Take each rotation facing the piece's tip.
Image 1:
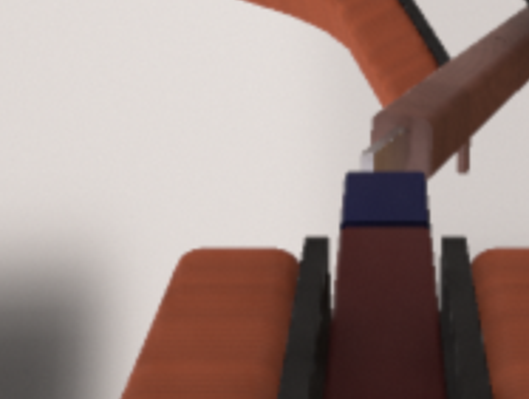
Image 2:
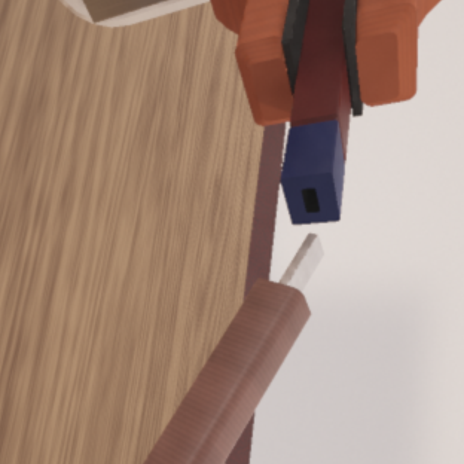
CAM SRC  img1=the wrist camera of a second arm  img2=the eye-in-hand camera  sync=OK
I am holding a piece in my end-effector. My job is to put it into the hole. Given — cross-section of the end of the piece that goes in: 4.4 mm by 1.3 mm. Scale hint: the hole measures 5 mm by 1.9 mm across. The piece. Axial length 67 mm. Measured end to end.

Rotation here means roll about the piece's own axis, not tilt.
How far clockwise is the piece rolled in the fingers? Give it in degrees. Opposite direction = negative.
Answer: 34
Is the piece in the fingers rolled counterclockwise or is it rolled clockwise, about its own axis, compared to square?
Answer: clockwise
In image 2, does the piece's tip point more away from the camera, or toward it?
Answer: away
